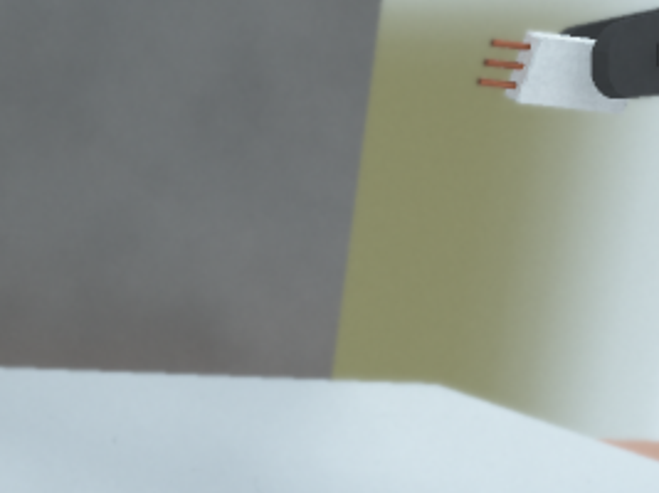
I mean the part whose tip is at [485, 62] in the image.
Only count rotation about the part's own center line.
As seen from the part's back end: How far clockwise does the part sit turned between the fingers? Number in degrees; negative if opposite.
-18
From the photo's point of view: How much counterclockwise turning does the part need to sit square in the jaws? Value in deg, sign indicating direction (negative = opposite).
18
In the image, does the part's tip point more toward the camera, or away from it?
toward
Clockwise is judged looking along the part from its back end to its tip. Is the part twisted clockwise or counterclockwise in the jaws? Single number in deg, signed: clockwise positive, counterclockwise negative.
-18
